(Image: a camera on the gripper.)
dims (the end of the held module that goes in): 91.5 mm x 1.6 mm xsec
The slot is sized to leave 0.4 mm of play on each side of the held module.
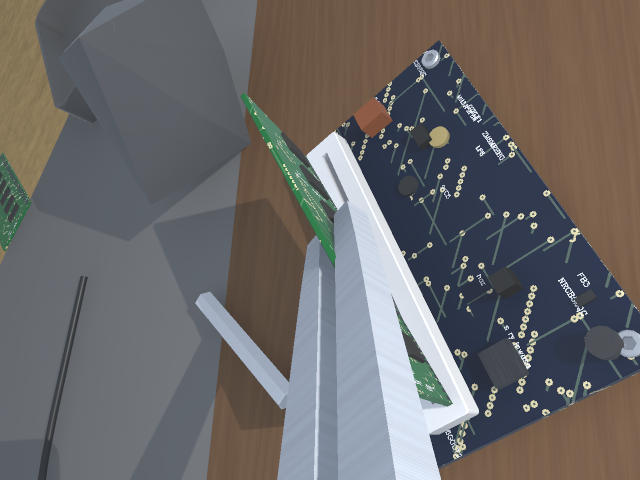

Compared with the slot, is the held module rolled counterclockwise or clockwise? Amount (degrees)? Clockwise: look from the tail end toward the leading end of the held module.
Counterclockwise, 4.9 degrees
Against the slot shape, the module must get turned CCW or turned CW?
CW
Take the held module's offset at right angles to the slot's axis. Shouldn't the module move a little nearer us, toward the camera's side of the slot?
No
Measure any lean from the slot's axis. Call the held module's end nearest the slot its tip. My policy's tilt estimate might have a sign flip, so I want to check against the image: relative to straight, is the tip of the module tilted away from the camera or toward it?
The tip is tilted away from the camera.
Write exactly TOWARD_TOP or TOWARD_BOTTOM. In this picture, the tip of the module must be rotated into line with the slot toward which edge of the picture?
TOWARD_TOP
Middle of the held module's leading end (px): (367,264)
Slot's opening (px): (371,259)
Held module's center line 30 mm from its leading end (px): (326,229)
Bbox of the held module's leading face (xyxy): [306, 162, 448, 398]
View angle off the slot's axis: 36.4 degrees
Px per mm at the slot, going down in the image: 3.3
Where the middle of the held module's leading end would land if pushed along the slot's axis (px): (375,268)
